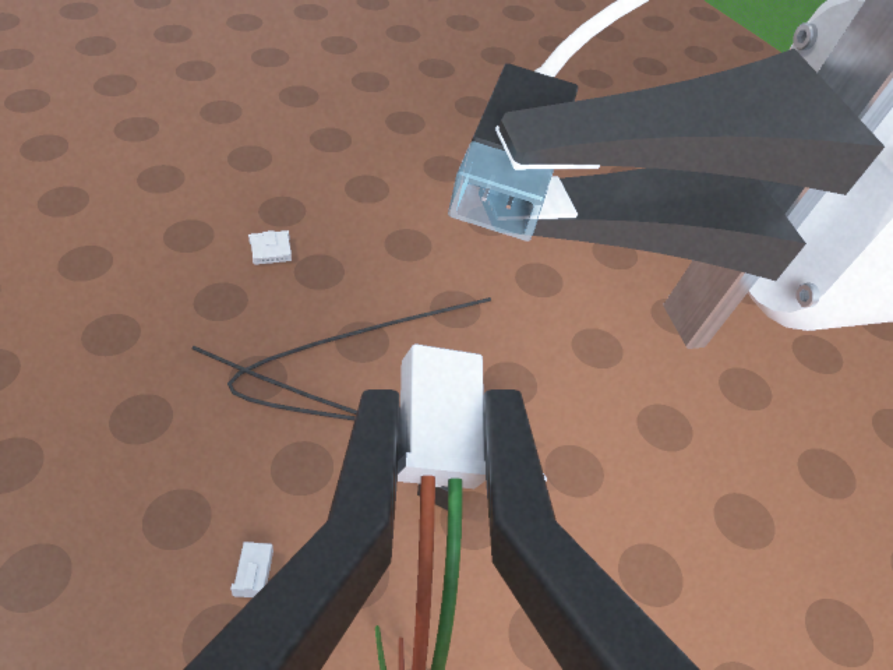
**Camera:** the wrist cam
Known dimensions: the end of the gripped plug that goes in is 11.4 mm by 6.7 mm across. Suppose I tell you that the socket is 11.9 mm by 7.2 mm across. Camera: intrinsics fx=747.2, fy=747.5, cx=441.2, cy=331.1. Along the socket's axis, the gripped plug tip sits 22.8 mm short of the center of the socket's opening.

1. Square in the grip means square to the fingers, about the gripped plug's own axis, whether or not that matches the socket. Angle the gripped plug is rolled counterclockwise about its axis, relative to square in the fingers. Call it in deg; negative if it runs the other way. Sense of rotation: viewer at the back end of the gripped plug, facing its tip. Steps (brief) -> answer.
Across its tip, its midline runs from [406, 352] to [475, 362]
Square in the fingers, that would run from [405, 357] to [478, 357]
So it's rolled about 19° clockwise
Answer: -19
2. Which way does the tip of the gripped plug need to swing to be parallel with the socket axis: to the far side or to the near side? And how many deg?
10° to the far side
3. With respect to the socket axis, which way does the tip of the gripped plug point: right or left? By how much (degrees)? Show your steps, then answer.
Tip at [441, 357]
10 mm back along its center line: [441, 417]
If it were straight, that would be at [423, 408]
The difference has a component of 20.7 px right
At about 6.71 px/mm, that's 20.7 / 6.71 = 3.1 mm
Its back end leans asin(3.1 / 10) = 18° that way, so its tip points left
Answer: 18° left
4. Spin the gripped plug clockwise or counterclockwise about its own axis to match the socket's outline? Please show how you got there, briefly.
Across its tip, its midline runs from [406, 352] to [475, 362]
Matched to the socket, that would run from [405, 355] to [477, 359]
So it's rolled about 12° clockwise
Answer: Counterclockwise
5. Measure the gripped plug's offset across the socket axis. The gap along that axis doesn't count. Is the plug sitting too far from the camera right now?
Yes
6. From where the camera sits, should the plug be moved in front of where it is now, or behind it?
in front
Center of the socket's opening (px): [494, 208]
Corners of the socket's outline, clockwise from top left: [463, 180], [534, 203], [523, 235], [455, 214]
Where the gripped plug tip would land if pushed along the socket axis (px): [477, 259]
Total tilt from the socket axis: 20°
